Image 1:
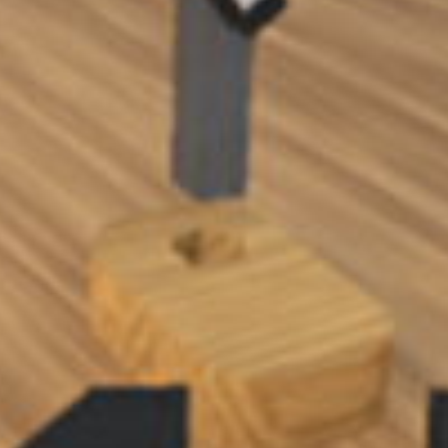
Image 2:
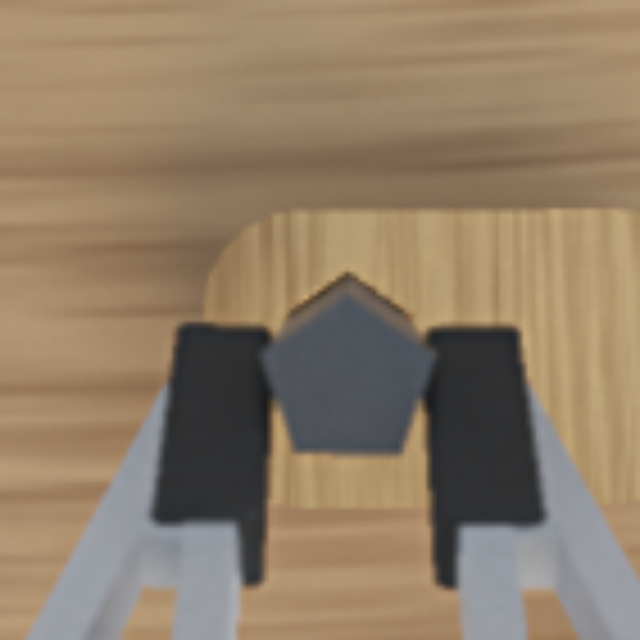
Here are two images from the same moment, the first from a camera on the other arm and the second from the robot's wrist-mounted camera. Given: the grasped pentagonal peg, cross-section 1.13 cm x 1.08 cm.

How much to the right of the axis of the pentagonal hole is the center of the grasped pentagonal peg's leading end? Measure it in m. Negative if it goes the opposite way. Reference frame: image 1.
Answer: 0.0000
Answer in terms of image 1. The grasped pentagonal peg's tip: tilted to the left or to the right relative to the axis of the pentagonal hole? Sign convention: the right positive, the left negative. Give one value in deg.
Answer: 0.1
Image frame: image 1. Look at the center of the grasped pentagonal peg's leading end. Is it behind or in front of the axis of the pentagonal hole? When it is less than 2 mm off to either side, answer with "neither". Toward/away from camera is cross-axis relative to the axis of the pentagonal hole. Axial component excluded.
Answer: neither
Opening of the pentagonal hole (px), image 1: x=210, y=246
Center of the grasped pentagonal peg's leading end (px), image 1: x=212, y=184
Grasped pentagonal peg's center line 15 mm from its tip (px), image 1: x=216, y=85
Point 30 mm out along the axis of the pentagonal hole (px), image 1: x=218, y=49
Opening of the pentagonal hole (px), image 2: x=347, y=336
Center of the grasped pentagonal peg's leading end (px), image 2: x=349, y=344
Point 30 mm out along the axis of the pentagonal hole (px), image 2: x=347, y=359
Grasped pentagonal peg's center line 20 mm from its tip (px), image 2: x=348, y=361
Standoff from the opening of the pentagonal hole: 0.0099 m
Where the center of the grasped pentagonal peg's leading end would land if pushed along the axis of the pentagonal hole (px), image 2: x=349, y=337
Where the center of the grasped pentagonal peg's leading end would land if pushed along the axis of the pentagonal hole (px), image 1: x=210, y=247
